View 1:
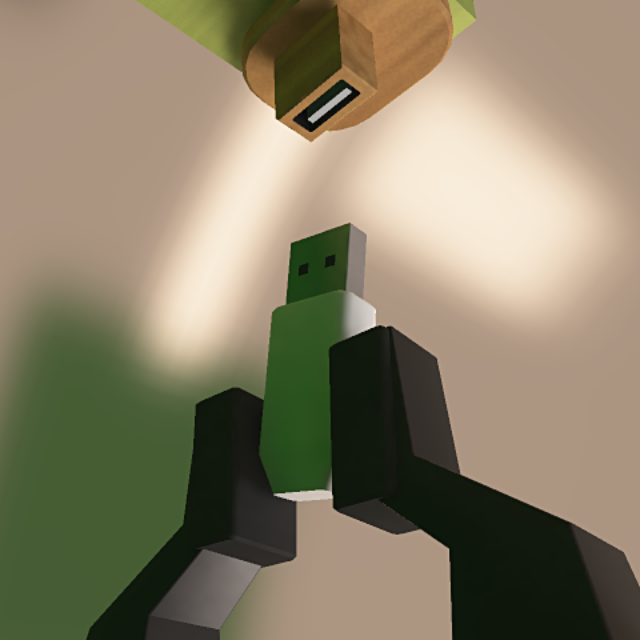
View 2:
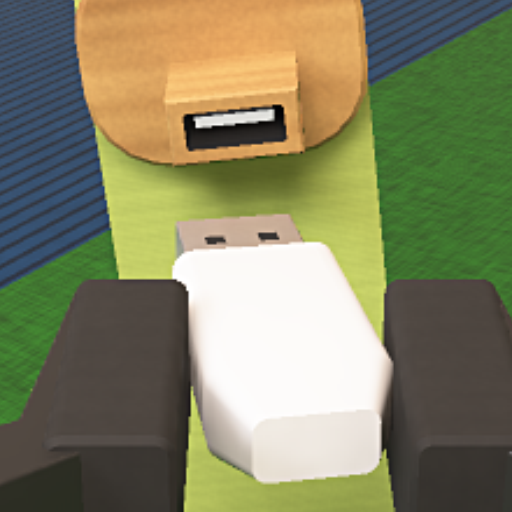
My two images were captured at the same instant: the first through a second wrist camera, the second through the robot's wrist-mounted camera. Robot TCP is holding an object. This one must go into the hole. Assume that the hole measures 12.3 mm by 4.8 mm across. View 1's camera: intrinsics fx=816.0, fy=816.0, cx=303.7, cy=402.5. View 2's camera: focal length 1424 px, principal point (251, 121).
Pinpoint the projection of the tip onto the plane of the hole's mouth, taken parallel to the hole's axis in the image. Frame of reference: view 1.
(320, 103)

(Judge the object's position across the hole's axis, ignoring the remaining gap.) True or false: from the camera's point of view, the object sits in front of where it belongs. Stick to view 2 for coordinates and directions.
False

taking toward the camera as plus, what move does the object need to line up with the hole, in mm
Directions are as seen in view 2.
+1.2 mm

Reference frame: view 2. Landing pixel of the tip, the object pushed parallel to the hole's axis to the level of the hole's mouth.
(236, 136)

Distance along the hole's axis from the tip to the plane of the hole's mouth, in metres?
0.0281 m

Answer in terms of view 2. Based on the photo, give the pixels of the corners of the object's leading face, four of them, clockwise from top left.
(174, 220), (290, 212), (290, 252), (175, 260)

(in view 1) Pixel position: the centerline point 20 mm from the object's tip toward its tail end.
(319, 357)

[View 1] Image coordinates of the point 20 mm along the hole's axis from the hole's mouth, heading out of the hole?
(331, 199)

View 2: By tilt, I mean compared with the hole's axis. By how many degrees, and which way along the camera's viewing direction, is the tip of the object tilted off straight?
3° away from the camera

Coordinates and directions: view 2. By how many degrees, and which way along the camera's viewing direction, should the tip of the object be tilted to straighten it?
3° toward the camera

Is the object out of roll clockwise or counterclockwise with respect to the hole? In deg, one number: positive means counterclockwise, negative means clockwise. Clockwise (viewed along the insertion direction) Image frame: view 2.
-6

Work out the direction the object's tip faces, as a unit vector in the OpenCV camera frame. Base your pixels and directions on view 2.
[-0.17, -0.32, 0.93]

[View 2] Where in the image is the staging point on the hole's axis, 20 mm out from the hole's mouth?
(232, 194)

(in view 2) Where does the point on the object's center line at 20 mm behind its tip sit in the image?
(267, 323)

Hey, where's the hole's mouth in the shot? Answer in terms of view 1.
(325, 106)

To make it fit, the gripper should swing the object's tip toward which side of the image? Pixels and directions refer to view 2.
Right

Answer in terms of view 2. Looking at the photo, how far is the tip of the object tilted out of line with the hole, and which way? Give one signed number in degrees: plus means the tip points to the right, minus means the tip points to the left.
-10°

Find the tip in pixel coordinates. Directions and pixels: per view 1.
(328, 238)

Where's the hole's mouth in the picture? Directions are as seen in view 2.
(235, 127)

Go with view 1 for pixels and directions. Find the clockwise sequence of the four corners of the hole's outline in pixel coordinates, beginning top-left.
(291, 119), (341, 78), (361, 93), (311, 132)

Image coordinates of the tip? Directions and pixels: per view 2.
(233, 236)
